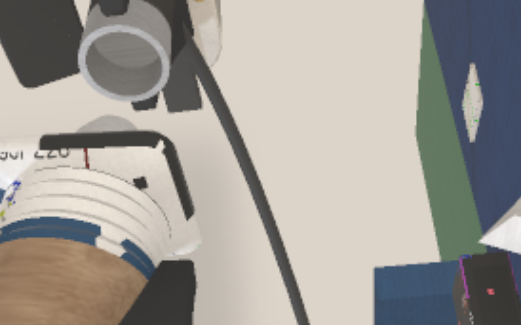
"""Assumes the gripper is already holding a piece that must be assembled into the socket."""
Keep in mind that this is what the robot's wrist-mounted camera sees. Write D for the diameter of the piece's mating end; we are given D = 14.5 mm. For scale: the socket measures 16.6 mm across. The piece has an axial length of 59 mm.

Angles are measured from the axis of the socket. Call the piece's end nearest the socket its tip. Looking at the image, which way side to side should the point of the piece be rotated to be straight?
Left

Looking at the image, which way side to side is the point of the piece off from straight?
Right

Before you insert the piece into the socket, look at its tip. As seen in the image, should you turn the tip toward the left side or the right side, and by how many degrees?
The left side, 6 degrees

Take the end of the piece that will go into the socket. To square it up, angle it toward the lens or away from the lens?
Away from the lens

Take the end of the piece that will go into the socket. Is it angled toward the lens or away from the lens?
Toward the lens

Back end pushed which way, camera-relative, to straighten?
Toward the camera.

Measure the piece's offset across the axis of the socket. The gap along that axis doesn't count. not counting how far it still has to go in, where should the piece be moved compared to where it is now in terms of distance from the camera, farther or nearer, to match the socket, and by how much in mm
nearer, 2.2 mm

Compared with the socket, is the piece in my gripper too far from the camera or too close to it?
It's too far from the camera.

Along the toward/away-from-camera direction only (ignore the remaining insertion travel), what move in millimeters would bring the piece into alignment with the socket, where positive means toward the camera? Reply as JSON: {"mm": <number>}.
{"mm": 2.2}
